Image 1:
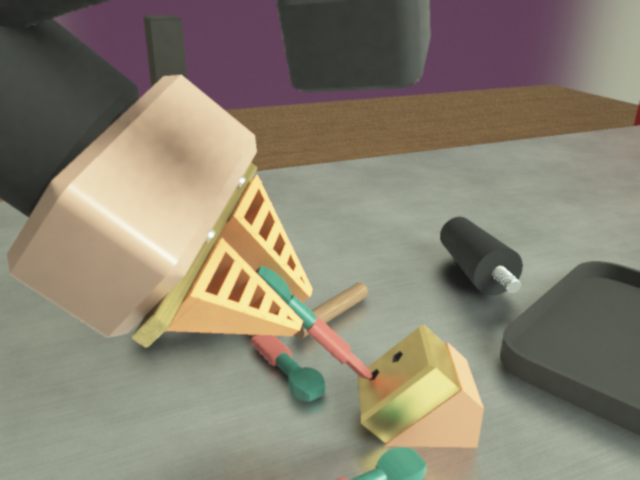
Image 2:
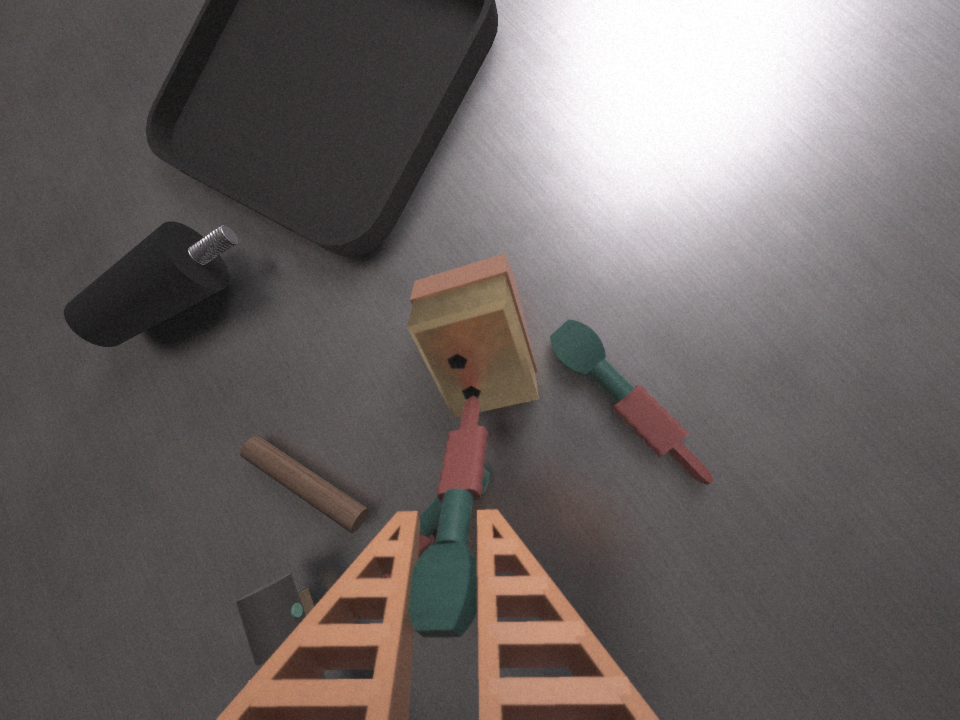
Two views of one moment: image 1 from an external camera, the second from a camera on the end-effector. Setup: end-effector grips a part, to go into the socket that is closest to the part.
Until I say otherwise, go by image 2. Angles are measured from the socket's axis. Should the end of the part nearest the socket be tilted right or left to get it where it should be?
left
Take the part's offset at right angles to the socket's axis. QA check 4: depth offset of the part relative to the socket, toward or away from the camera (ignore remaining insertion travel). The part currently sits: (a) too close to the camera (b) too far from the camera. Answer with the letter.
b
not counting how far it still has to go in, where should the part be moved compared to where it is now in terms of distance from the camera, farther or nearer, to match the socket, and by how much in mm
nearer, 1.8 mm
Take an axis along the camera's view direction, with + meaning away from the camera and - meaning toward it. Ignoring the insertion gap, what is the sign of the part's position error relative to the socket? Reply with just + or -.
+
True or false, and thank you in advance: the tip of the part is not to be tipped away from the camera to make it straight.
False
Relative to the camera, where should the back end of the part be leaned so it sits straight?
Toward the camera
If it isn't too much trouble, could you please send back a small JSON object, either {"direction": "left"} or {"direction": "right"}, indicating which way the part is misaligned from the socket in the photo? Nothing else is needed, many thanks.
{"direction": "right"}
